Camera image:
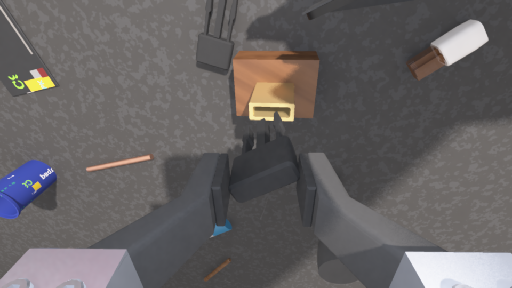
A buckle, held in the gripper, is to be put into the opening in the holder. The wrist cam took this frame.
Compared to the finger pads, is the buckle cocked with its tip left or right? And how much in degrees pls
0 degrees

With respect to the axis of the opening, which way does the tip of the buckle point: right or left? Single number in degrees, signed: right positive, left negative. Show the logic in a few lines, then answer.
Tip at [263, 123]
30 mm back along its center line: [263, 162]
If it were straight, that would be at [255, 165]
The difference has a component of 7.6 px right
At about 2.96 px/mm, that's 7.6 / 2.96 = 2.6 mm
Its tail end leans asin(2.6 / 30) = 5° that way, so its tip points left
Final answer: -5

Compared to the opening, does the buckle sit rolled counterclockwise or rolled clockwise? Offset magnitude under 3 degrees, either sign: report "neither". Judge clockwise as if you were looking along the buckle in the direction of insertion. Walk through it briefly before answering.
Across its tip, its midline runs from [247, 131] to [279, 115]
Matched to the opening, that would run from [245, 123] to [281, 123]
So it's rolled about 28° counterclockwise
Final answer: counterclockwise

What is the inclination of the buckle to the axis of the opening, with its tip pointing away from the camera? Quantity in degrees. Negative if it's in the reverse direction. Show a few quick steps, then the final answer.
If it were straight, the buckle would be seen about 29° from end-on
It's seen about 26° from end-on
Its tail end leans 29 - 26 = 3° towards the camera, so its tip points away from the camera
Final answer: +3

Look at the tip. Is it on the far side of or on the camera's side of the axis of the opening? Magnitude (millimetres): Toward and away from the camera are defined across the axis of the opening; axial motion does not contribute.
0.6 mm to the camera's side

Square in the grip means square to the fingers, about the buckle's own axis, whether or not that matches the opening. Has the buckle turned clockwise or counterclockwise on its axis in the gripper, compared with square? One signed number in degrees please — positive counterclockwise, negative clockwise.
+28
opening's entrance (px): [271, 112]
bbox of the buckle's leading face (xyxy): [244, 111, 282, 135]
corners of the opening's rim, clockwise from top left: [252, 106], [290, 107], [290, 117], [252, 116]
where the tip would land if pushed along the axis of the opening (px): [266, 110]
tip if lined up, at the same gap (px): [269, 125]
